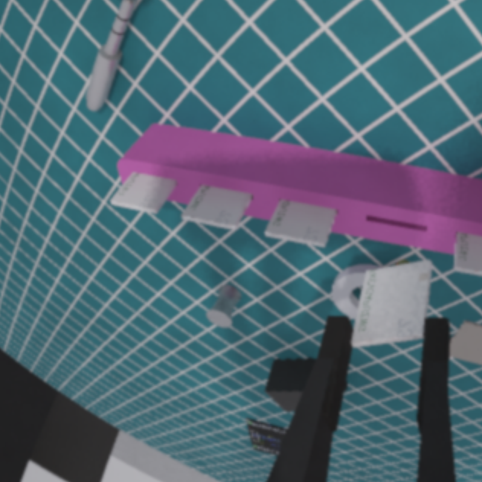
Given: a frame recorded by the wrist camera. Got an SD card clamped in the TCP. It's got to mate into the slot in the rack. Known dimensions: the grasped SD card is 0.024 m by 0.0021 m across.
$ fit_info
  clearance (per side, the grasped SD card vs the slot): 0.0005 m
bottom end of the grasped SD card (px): (398, 267)
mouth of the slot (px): (396, 223)
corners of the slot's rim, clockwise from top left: (366, 215), (427, 226), (426, 231), (365, 220)
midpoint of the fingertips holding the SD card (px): (388, 326)
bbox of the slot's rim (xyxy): [365, 215, 427, 231]
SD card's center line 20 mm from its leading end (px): (391, 311)
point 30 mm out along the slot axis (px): (385, 278)
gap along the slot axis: 28.5 mm
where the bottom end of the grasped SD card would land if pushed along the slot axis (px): (408, 214)
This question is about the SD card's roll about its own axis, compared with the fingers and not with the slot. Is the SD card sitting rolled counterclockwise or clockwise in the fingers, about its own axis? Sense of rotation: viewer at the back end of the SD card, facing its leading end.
counterclockwise
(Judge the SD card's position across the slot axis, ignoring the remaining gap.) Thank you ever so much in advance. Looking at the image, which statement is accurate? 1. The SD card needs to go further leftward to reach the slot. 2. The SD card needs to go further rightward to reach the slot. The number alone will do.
1
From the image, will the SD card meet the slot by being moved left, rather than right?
Yes
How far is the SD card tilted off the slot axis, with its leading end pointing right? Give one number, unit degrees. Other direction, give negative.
-1
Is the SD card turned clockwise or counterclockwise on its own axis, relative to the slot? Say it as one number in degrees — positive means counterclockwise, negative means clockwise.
27
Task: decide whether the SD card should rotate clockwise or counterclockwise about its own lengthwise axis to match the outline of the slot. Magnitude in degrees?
27° clockwise
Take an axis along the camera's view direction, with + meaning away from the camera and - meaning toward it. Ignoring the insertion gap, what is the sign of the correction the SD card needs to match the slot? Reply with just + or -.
+
